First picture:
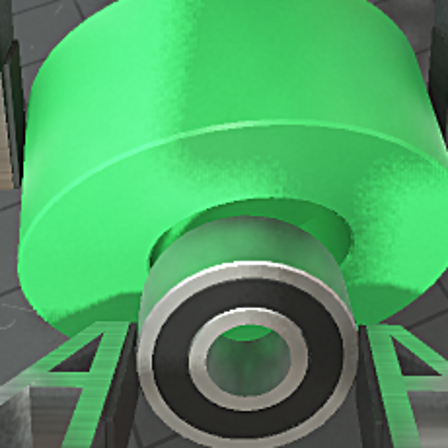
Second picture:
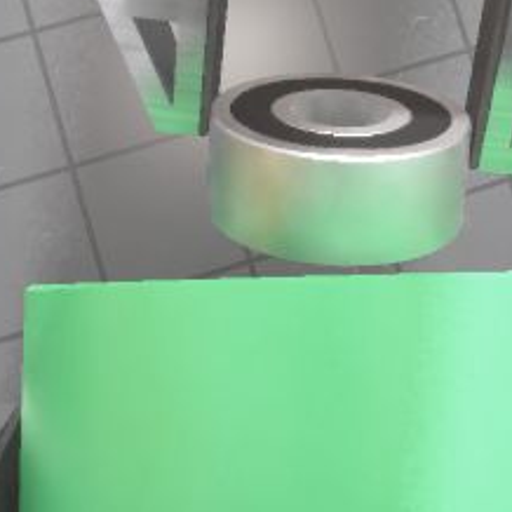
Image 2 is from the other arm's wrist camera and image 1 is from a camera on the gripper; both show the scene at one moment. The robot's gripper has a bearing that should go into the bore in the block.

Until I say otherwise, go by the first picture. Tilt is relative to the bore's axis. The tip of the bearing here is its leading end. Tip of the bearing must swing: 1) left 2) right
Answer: 1
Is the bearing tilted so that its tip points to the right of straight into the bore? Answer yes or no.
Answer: yes
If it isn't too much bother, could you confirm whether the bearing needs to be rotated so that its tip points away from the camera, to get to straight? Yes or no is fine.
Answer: No
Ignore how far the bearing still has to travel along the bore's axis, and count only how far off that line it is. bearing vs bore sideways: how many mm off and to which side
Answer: 2 mm, left
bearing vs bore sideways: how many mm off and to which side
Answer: 2 mm, left
